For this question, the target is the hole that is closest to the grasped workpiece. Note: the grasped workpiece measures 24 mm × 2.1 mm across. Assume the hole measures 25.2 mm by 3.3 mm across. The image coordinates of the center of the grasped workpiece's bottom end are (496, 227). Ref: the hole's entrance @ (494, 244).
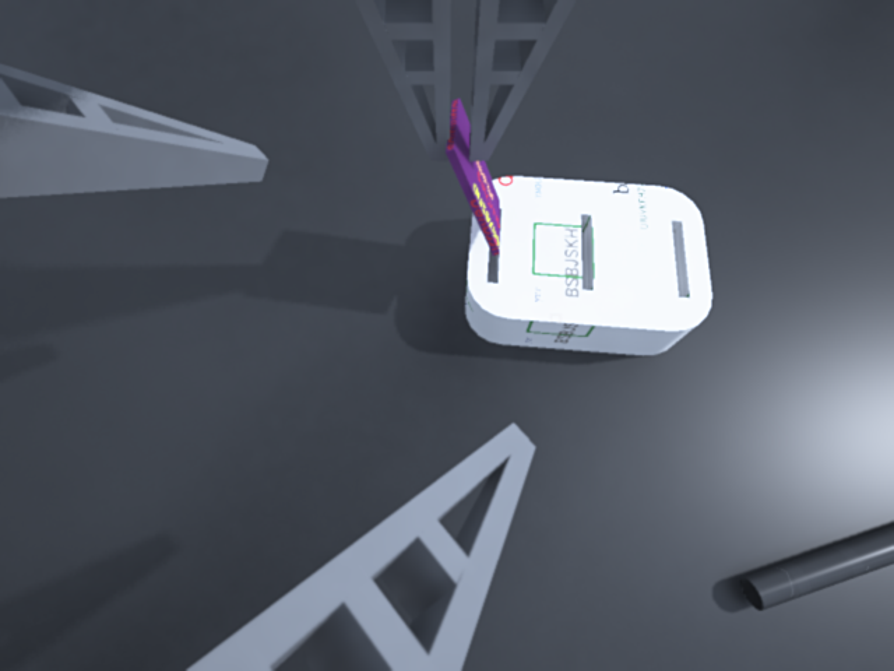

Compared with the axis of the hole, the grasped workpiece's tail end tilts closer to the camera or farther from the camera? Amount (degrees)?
Farther, 15.3°

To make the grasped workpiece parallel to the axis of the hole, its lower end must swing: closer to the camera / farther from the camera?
Farther

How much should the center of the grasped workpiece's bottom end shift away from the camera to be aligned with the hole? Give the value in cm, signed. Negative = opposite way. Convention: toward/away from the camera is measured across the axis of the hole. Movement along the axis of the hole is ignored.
-0.2

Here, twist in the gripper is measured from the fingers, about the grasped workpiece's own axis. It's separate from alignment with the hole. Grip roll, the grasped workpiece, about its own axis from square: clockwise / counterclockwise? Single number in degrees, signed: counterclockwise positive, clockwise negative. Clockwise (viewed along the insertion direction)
-4.1

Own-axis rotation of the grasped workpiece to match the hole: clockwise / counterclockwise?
Clockwise

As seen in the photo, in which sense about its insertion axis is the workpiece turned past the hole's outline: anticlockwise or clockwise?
anticlockwise

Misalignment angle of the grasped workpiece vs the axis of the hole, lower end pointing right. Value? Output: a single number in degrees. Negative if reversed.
26.0

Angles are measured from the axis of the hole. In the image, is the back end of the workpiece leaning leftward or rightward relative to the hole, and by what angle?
Leftward, 26.0°

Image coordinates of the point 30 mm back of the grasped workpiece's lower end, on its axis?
(455, 130)

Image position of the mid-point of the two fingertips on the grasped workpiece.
(459, 153)

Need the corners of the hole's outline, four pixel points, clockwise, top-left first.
(491, 207), (502, 208), (498, 283), (486, 282)

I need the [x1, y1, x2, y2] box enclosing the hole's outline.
[486, 207, 502, 283]

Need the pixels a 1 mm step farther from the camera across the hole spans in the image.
3.0

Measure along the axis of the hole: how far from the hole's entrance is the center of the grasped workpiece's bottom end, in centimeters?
0.5 cm

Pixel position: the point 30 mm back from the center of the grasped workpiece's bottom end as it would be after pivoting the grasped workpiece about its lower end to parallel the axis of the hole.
(509, 149)

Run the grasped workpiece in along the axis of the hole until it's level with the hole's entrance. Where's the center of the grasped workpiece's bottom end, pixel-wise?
(494, 237)

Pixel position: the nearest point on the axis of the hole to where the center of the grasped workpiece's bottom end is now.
(496, 233)
